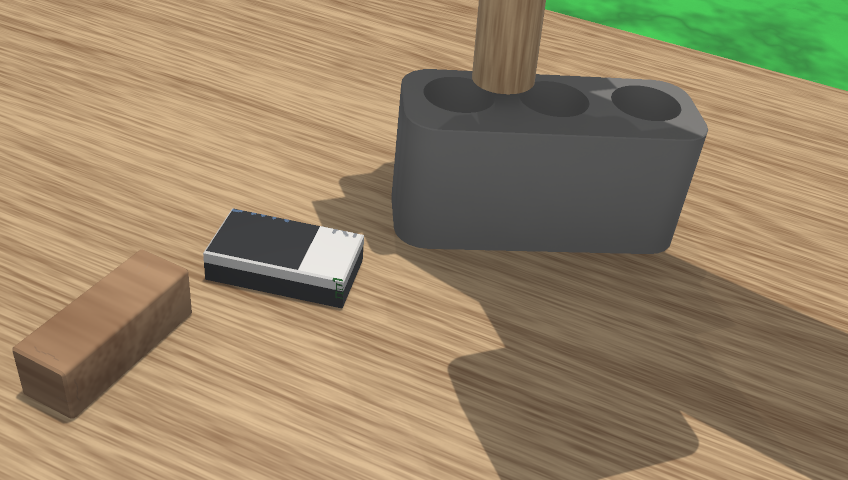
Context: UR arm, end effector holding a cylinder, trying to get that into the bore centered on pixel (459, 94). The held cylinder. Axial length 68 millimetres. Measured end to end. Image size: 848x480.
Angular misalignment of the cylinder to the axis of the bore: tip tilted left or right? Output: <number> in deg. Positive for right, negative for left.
+2
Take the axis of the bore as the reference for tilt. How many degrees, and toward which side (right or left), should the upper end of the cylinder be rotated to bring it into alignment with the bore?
2° to the right
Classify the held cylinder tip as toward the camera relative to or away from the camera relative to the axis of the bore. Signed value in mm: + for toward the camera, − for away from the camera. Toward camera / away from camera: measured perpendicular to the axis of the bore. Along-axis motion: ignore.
-8
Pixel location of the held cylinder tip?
(503, 78)
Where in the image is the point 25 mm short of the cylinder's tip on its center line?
(511, 7)
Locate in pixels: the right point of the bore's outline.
(495, 99)
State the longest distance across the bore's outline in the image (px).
72 px
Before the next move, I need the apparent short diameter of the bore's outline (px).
35 px
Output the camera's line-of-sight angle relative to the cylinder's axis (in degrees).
63 degrees
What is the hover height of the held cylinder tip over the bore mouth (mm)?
4 mm
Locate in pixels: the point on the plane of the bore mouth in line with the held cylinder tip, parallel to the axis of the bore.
(501, 89)
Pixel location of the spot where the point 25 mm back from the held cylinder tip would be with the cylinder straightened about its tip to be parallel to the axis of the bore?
(515, 7)
